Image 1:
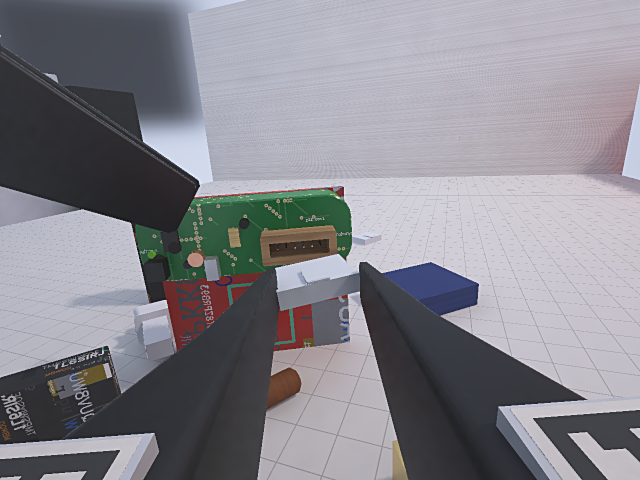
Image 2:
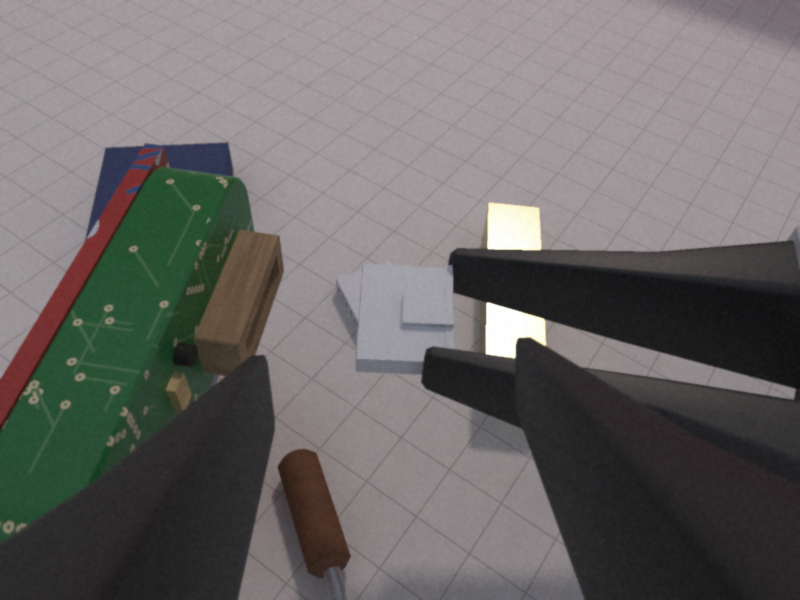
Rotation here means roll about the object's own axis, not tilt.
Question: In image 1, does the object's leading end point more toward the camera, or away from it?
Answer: Away
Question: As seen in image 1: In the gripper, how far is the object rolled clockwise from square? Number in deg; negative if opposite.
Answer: -5.0
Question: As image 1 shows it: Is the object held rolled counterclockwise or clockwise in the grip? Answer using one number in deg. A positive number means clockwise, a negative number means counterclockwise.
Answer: -5.0
